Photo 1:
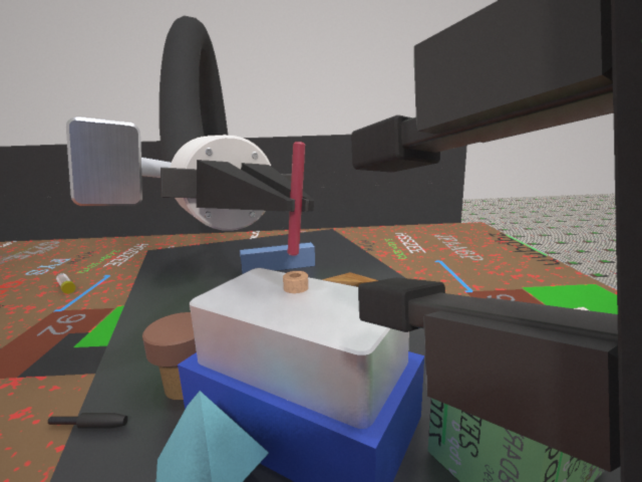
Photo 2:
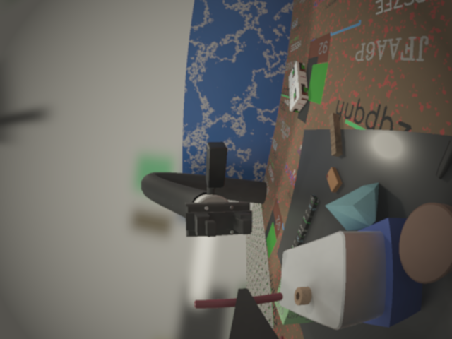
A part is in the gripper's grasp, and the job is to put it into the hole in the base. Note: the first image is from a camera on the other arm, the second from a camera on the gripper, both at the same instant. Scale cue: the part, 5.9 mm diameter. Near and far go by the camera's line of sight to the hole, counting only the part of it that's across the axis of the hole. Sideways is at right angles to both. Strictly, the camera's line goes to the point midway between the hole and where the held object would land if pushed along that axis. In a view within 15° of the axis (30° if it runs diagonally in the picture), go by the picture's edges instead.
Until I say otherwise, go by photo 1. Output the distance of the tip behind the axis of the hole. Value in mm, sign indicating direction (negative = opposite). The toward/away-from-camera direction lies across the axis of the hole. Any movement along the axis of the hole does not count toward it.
-0.2

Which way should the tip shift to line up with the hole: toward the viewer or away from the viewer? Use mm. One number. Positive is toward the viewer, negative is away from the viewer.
-0.2

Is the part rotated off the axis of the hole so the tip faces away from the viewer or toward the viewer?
toward

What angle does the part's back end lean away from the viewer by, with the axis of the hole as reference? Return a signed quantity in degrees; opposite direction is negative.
+7.9

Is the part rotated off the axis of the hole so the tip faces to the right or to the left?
left

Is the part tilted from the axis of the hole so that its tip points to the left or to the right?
left

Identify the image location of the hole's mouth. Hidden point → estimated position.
[295, 275]

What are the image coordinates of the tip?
[293, 254]

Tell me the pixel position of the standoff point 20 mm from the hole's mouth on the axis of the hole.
[293, 238]

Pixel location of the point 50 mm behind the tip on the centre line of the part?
[298, 154]

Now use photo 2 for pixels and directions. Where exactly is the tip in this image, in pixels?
[282, 296]

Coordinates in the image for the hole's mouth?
[297, 296]

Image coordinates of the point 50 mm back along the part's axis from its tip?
[203, 304]

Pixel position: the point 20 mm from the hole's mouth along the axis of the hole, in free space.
[269, 296]

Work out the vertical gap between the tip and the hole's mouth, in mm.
11.4 mm

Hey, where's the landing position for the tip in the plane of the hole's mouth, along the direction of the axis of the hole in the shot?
[297, 295]

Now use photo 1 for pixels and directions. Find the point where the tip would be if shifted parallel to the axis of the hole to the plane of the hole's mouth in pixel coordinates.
[294, 275]

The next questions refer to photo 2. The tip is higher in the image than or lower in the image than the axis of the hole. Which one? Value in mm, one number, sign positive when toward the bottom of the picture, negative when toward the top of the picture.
-0.5
